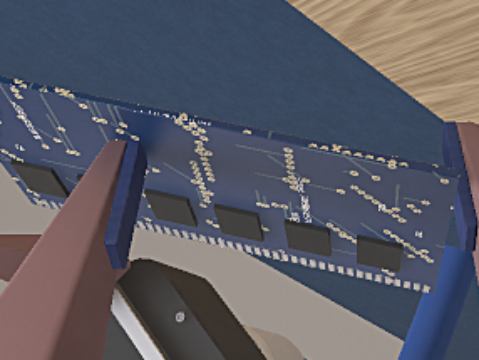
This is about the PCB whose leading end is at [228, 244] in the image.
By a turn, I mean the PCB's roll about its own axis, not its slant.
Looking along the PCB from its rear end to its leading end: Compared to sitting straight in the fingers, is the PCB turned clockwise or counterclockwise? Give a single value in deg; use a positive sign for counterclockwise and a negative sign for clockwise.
-17

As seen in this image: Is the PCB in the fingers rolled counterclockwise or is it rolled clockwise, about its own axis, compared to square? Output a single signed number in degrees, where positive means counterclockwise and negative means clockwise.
-17

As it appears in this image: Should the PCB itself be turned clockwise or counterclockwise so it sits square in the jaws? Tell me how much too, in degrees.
counterclockwise, 17 deg

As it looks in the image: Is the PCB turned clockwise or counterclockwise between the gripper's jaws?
clockwise
